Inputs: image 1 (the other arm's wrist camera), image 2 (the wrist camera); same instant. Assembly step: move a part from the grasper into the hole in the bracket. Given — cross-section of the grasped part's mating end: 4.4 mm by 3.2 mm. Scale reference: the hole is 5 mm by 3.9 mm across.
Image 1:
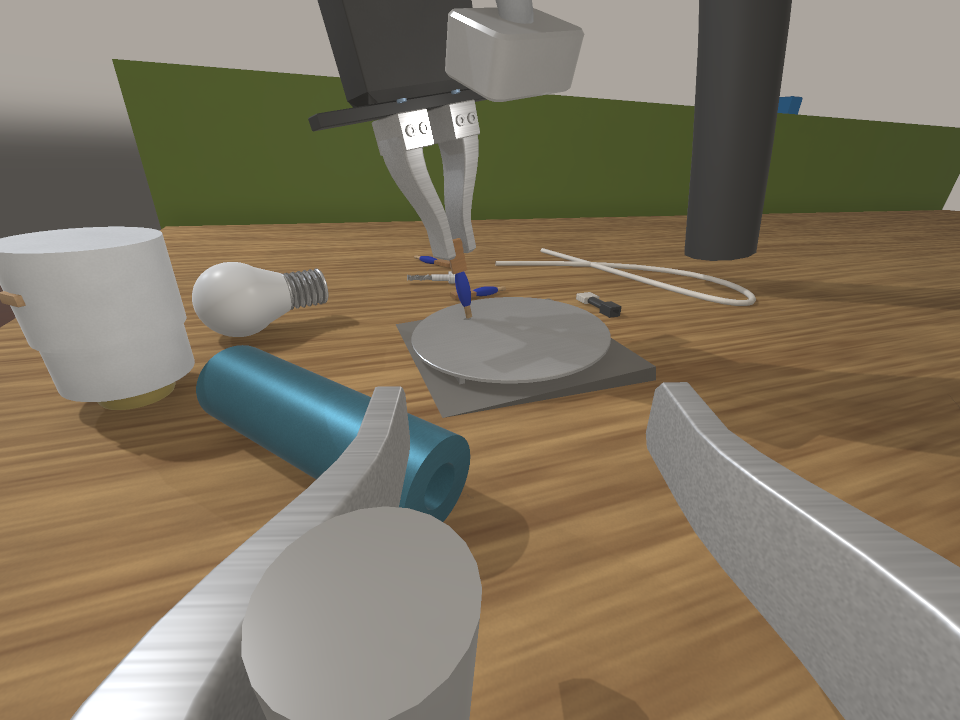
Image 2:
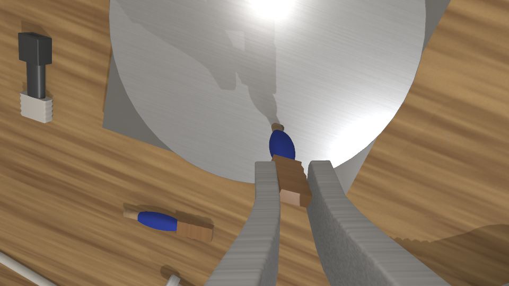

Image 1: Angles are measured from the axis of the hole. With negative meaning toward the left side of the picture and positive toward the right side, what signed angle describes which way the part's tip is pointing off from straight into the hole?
+8°

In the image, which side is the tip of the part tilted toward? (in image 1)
Right

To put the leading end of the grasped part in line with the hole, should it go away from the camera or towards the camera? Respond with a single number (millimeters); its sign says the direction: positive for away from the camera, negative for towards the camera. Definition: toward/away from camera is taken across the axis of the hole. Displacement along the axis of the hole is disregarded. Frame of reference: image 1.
0.4

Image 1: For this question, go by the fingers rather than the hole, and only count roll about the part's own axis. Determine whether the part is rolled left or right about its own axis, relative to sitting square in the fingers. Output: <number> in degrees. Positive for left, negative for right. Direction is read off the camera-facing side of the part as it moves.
18

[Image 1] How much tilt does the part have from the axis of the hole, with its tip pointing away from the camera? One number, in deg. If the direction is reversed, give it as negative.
3
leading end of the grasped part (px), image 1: [469, 317]
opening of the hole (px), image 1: [467, 318]
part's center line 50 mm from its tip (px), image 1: [454, 244]
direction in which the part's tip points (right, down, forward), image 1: [0.17, 0.84, 0.51]
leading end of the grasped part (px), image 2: [276, 126]
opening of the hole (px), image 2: [278, 128]
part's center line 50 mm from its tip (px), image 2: [293, 192]
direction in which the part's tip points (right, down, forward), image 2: [-0.03, -0.42, 0.90]
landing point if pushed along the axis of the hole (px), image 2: [276, 125]
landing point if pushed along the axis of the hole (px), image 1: [469, 319]
